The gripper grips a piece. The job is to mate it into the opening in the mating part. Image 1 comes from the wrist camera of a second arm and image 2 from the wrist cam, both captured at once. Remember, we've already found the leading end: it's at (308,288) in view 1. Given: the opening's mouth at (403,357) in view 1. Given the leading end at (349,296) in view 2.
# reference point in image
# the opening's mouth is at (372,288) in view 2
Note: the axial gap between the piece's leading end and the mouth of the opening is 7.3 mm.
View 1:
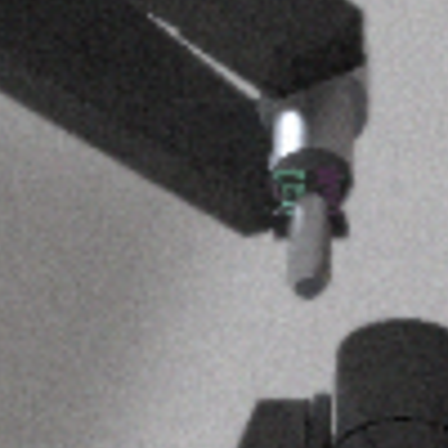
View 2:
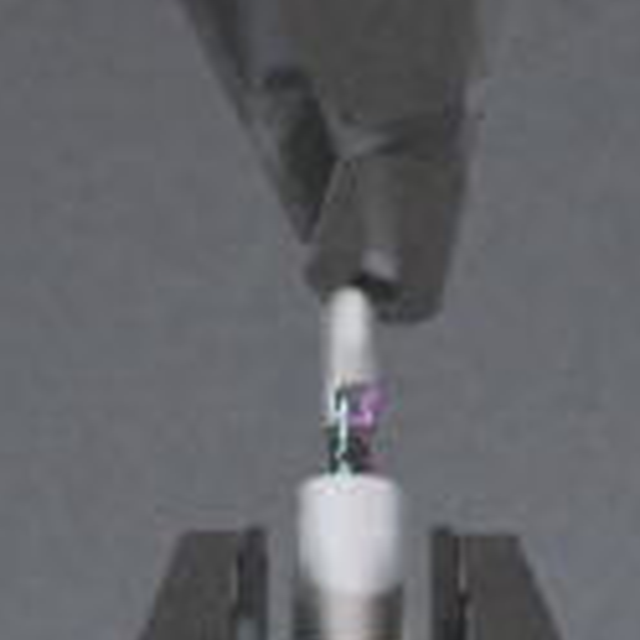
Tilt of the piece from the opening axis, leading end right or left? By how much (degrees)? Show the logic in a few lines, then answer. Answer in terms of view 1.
Leading end at (308,288)
30 mm back along its center line: (313,139)
If it were straight, that would be at (318,94)
The difference has a component of 4.8 px left
At about 8.03 px/mm, that's 4.8 / 8.03 = 0.6 mm
Its rear end leans asin(0.6 / 30) = 1° that way, so its leading end points right
=> right, 1°
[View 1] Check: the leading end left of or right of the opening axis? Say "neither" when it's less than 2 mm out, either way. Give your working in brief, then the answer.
Leading end at (308,288), opening at (403,357)
Gap along the axis ≈ 7.3 mm
Pushed straight in, it lands at (305,343)
Its miss has a component of 97.9 px left
Scale that way ≈ 9.28 px/mm
Offset = 97.9 / 9.28 = 10.5 mm
=> left
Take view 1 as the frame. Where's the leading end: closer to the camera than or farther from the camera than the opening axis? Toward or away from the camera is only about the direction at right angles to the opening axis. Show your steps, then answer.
View 1: leading end at (308,288), opening at (403,357)
View 2: leading end at (349,296), opening at (372,288)
Let g be the gap along the axis, d the offset away from view 1's camera, and s the offset to the right in view 1
s ≈ -10.5 mm
In view 1 it looks 7.6 mm out along the axis: 0.82 g - 0.57 d - 0.02 s = 7.6
In view 2 it looks -2.0 mm across the axis (right is positive): 1.0 d - 0.03 s = -2.0
Solving: g = 7.4 mm, d = -2.3 mm
=> closer
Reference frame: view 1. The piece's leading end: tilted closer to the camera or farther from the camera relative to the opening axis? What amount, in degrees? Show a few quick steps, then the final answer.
Leading end at (308,288)
30 mm back along its center line: (313,139)
If it were straight, that would be at (318,94)
The difference has a component of 39.2 px farther from the camera
At about 5.55 px/mm, that's 39.2 / 5.55 = 7.1 mm
Its rear end leans asin(7.1 / 30) = 14° that way, so its leading end points closer to the camera
=> closer, 14°
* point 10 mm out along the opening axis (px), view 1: (403,284)
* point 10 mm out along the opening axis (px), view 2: (350,372)
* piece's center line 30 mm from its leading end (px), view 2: (349,594)
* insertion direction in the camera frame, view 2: [0.24, -0.85, 0.47]
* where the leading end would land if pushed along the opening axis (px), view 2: (366,233)
